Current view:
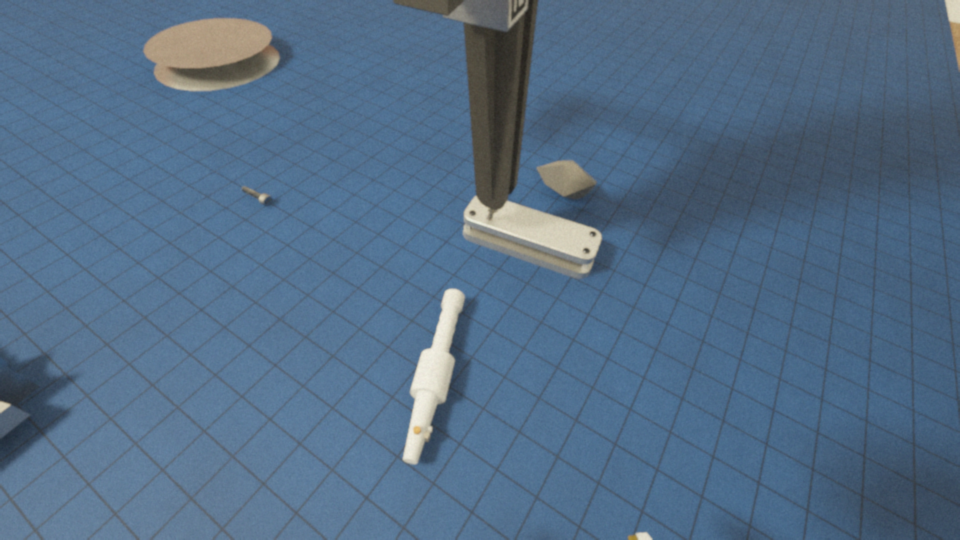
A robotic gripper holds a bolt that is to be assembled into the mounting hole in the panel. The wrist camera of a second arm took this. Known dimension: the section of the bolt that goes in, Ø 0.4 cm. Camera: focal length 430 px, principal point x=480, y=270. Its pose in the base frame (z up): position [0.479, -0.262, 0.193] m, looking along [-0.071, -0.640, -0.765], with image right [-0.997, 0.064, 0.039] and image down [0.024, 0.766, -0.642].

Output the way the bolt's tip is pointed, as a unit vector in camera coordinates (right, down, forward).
[-0.14, 0.56, 0.81]

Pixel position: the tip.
x=489, y=218

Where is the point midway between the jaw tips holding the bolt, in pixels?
x=496, y=198

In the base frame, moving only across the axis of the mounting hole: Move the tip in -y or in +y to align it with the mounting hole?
-y

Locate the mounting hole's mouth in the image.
x=494, y=210

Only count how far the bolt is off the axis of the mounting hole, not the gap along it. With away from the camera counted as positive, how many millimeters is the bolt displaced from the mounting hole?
-10 mm

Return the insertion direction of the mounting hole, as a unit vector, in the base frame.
[0.00, 0.00, -1.00]

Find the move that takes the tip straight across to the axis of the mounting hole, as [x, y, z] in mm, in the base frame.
[-4.2, -9.2, 0.0]

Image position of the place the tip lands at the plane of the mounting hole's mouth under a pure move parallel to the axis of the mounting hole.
x=488, y=220

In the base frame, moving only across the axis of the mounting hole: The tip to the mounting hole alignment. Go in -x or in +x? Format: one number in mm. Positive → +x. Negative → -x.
-4

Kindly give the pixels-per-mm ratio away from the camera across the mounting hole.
1.1

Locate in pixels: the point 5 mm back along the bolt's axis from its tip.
x=490, y=212

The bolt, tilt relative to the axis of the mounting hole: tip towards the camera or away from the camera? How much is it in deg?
Hard to tell from this view: probably between 4.0° towards and 24.0° away. I'd look again from closer, or from another side.

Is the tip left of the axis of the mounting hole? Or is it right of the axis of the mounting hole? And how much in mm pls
left, 3 mm

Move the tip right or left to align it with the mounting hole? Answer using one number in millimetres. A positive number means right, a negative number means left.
+3

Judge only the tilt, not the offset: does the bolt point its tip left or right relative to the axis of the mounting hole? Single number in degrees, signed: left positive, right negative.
+6.4
